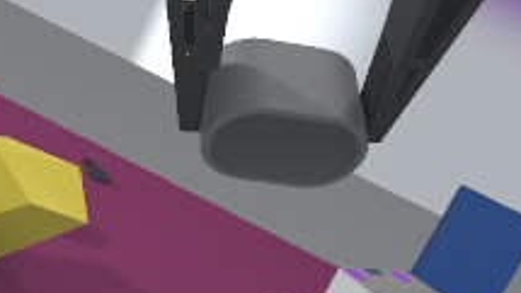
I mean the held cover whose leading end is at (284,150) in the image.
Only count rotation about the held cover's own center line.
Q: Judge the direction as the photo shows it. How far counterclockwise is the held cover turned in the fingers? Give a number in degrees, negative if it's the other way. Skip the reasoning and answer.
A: -8
